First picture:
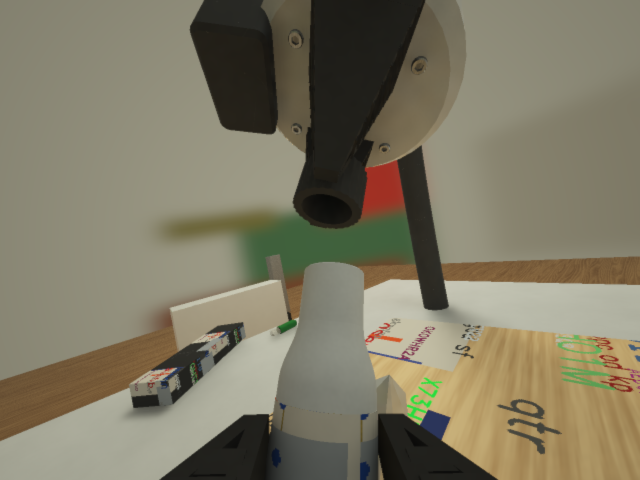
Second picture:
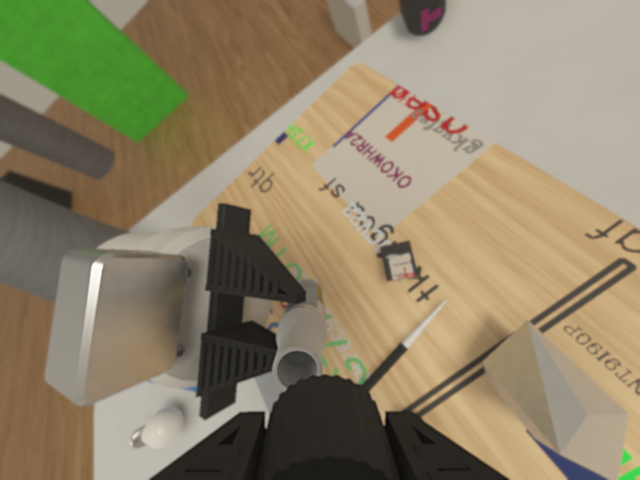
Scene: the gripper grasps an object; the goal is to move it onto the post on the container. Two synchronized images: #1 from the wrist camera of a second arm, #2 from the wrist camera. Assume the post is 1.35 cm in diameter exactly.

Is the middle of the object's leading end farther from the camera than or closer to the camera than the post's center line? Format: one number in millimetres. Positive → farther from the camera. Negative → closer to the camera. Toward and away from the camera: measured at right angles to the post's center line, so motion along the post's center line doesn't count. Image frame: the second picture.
-2.9

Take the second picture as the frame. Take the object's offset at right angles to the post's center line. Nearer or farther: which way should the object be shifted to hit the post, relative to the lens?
Farther

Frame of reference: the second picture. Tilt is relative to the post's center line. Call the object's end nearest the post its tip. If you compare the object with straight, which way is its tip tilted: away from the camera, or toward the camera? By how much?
Toward the camera, 7 degrees

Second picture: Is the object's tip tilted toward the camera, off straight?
Yes.

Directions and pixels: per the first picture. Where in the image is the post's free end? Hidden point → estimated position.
(334, 272)

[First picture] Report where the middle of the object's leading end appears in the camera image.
(326, 210)

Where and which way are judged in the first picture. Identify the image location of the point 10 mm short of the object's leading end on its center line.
(332, 184)

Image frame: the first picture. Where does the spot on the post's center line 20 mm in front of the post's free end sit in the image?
(338, 200)

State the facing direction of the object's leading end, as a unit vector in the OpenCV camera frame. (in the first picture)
[-0.21, 0.87, -0.44]

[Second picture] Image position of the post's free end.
(297, 370)

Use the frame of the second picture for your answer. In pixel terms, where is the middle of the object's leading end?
(324, 424)

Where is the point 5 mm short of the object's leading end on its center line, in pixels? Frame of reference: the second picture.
(325, 452)

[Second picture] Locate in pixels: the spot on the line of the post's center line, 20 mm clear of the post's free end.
(288, 434)

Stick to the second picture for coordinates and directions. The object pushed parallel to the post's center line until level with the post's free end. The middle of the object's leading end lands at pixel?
(321, 361)

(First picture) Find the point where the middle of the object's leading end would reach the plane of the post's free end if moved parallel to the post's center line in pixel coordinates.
(320, 279)

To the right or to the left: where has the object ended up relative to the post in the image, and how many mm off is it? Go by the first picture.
To the left, 3.2 mm
